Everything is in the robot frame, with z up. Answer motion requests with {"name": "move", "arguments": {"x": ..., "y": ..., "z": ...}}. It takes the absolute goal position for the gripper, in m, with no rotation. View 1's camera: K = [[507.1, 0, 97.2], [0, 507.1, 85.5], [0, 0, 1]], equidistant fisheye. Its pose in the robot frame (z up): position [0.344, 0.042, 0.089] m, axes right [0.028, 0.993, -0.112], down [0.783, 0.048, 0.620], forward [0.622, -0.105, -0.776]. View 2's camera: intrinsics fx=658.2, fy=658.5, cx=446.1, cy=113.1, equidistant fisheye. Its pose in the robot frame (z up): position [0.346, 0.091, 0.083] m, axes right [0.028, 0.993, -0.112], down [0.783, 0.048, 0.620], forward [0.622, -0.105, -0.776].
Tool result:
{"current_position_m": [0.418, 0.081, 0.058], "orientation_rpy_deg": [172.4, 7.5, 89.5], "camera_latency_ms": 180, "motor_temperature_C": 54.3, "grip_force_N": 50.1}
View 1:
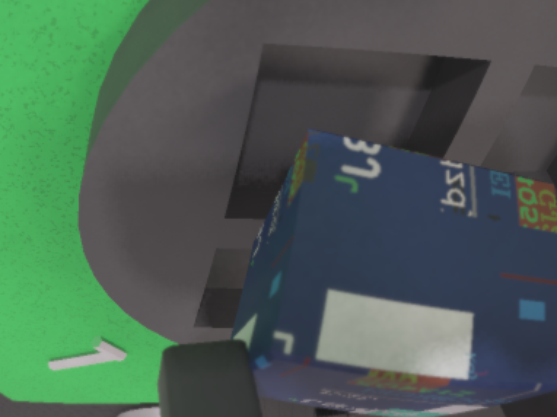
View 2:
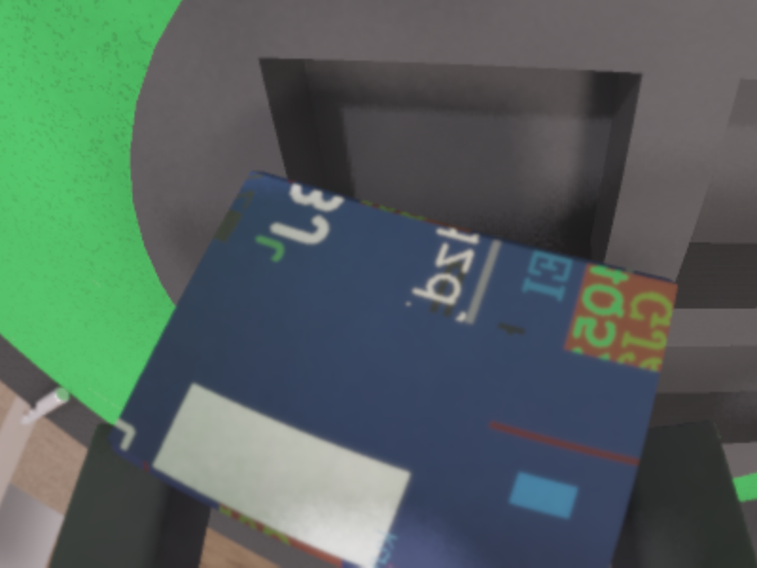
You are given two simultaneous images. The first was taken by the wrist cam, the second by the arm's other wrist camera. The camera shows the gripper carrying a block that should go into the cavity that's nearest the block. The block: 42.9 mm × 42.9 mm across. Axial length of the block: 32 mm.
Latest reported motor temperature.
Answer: 54.3 C
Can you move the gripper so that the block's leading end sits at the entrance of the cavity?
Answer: {"name": "move", "arguments": {"x": 0.417, "y": 0.078, "z": 0.042}}
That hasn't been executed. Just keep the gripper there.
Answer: {"name": "move", "arguments": {"x": 0.418, "y": 0.081, "z": 0.058}}
